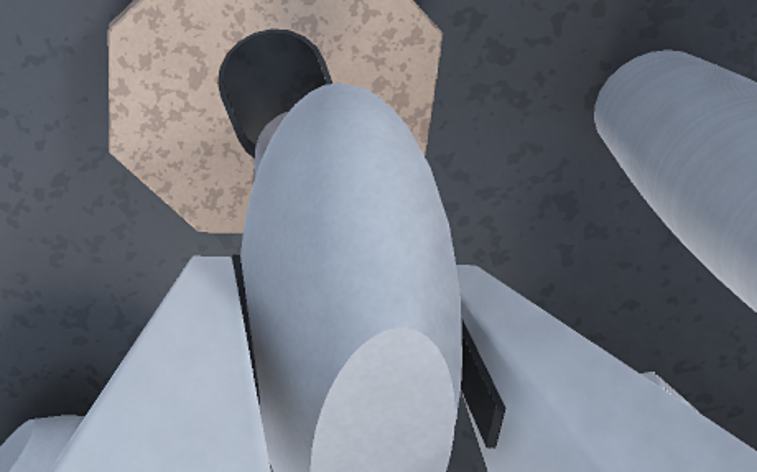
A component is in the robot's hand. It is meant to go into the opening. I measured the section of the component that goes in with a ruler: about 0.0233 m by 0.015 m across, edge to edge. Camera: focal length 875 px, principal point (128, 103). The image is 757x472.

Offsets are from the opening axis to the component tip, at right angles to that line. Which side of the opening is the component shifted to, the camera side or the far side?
The far side, 5.8 mm.

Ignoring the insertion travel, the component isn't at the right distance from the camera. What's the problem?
It's too far from the camera.

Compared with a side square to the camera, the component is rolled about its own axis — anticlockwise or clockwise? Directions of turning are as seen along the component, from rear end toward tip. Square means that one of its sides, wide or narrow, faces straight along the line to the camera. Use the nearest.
clockwise

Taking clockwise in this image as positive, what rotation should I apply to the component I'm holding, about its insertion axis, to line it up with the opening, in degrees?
-24°

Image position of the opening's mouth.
(280, 100)

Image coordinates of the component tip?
(295, 157)

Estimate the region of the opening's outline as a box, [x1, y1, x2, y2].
[223, 34, 336, 162]

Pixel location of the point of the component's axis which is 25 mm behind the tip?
(319, 240)

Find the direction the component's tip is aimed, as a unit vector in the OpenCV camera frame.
[0.04, -0.41, 0.91]

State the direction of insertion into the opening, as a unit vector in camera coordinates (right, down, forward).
[0.04, -0.41, 0.91]

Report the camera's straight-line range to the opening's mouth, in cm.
15.5 cm

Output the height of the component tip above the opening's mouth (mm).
10.6

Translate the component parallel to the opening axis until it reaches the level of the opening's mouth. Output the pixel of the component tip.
(287, 129)

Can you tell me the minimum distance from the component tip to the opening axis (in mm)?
5.8
